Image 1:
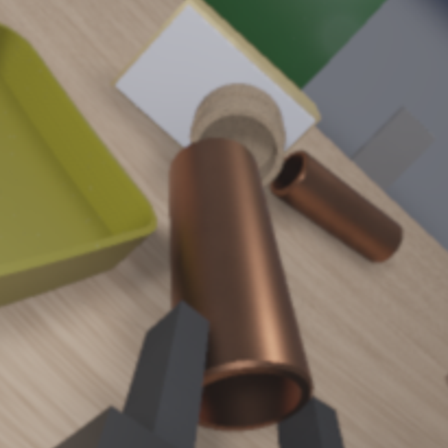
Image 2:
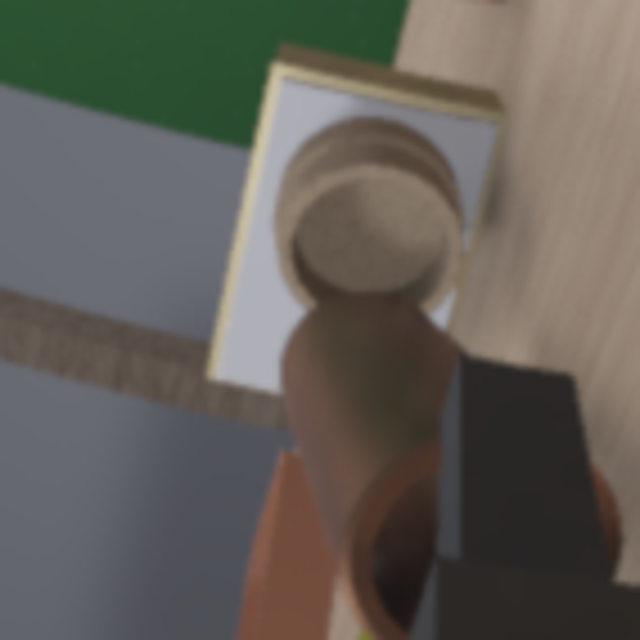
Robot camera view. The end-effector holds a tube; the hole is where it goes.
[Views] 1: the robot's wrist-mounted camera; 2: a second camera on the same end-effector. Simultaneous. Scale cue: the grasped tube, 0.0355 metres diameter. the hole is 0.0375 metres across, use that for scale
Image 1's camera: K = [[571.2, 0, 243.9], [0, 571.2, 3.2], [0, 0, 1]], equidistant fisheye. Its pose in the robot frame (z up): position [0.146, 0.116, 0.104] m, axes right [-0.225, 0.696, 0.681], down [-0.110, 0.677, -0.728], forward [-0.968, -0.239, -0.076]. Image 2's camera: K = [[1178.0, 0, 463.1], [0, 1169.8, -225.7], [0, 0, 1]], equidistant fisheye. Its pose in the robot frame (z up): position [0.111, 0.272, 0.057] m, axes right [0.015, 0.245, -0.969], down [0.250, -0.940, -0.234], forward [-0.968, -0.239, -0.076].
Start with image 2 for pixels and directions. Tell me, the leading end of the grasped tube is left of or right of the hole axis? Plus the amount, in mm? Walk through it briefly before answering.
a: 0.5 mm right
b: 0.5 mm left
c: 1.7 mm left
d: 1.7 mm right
Tip at [366, 372], hole at [370, 252]
Gap along the axis ≈ 44.0 mm
Pushed straight in, it lands at [364, 292]
Its miss has a component of 7.3 px left
Scale that way ≈ 4.24 px/mm
Offset = 7.3 / 4.24 = 1.7 mm
So: c

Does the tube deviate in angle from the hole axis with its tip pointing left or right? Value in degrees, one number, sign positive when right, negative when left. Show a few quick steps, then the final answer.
Tip at [366, 372]
50 mm back along its center line: [409, 441]
If it were straight, that would be at [370, 500]
The difference has a component of 41.5 px right
At about 6.16 px/mm, that's 41.5 / 6.16 = 6.7 mm
Its back end leans asin(6.7 / 50) = 8° that way, so its tip points left
So: -8

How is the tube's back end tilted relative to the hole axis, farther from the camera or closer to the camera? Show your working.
Tip at [366, 372]
50 mm back along its center line: [409, 441]
If it were straight, that would be at [370, 500]
The difference has a component of 53.6 px closer to the camera
At about 4.92 px/mm, that's 53.6 / 4.92 = 10.9 mm
Its back end leans asin(10.9 / 50) = 13° that way, so its tip points farther from the camera
So: closer

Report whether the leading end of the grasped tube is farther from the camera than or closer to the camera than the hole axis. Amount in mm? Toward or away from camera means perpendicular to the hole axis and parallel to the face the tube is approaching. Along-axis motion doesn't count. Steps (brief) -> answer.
Image 2: tip at [366, 372], hole at [370, 252]
Image 1: tip at [213, 175], hole at [237, 152]
Let g be the gap along the axis, d the offset away from image 2's camera, and s the offset to the right in image 2
s ≈ -1.7 mm
In image 2 it looks 25.4 mm out along the axis: 0.36 g + 0.93 d + 0.01 s = 25.4
In image 1 it looks 9.7 mm out along the axis: 0.35 g - 0.42 d + 0.84 s = 9.7
Solving: g = 44.1 mm, d = 10.3 mm
So: 10.3 mm farther

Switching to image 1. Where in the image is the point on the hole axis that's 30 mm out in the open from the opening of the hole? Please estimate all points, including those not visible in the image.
[235, 177]

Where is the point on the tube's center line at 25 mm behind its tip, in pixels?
[219, 215]

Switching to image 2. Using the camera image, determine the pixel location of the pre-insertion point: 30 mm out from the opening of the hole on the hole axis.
[372, 300]

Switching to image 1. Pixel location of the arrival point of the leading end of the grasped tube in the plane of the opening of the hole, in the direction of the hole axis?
[219, 138]
